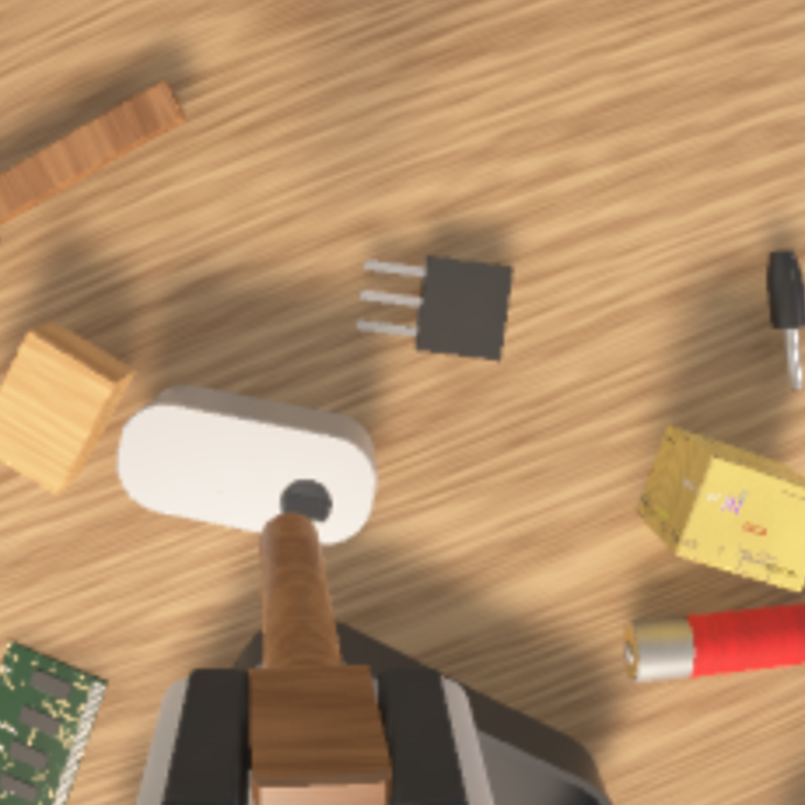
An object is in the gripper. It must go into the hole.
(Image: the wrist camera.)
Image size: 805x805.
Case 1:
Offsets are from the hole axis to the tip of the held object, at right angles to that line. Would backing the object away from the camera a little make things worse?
No

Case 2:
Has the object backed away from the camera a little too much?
No

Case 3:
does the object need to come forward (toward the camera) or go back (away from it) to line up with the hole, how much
back, 2 mm

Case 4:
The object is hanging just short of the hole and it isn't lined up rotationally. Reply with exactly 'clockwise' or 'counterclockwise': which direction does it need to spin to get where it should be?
clockwise

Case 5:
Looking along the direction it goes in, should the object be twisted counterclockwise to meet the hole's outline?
No.

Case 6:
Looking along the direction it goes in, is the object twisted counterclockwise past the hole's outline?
Yes.

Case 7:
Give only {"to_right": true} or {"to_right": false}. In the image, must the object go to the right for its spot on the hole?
{"to_right": true}

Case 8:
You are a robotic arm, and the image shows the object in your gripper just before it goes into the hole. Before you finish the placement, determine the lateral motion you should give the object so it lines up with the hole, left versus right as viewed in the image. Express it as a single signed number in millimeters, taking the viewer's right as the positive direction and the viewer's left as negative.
+2 mm

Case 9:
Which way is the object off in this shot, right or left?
It's off to the left.

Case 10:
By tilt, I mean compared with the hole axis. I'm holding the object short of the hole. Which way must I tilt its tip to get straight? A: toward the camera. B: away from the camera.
B

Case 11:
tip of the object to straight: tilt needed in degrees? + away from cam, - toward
+5.9°

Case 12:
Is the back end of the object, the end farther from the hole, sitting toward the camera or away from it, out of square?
Away from it

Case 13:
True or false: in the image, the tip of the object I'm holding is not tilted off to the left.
False

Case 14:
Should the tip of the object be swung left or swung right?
It should be swung right.
